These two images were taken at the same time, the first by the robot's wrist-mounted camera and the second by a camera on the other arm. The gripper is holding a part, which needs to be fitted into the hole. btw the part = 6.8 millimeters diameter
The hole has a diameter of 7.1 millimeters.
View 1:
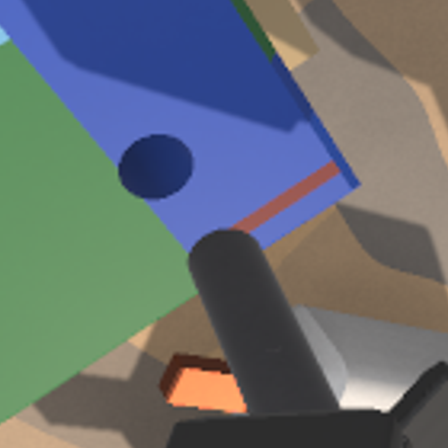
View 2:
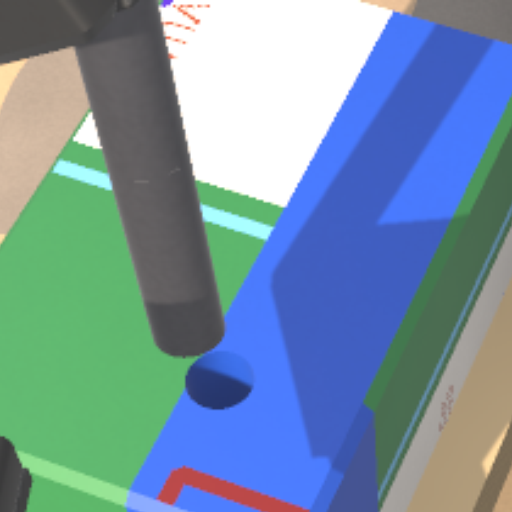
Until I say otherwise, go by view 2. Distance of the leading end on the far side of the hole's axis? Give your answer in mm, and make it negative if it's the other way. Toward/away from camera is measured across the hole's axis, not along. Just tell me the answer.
-2.8
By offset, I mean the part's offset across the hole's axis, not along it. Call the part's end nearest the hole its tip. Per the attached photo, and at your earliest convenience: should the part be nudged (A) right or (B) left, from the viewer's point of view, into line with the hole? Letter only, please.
A
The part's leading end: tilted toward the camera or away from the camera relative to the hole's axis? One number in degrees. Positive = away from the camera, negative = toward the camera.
-9
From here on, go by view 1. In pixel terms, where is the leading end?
(226, 260)
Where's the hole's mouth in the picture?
(156, 167)
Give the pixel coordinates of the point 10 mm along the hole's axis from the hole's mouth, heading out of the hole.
(194, 222)
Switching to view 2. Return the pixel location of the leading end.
(189, 330)
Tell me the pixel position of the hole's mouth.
(219, 379)
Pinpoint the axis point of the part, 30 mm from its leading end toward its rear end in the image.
(120, 44)
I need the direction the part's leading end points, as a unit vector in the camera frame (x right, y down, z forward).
[0.05, 0.56, 0.83]
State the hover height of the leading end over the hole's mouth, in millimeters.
12.8 mm
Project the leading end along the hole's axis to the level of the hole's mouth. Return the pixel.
(207, 406)
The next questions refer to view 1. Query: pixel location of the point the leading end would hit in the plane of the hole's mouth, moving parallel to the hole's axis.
(176, 190)
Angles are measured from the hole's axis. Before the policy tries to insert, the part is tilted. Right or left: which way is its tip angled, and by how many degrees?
Right, 6 degrees
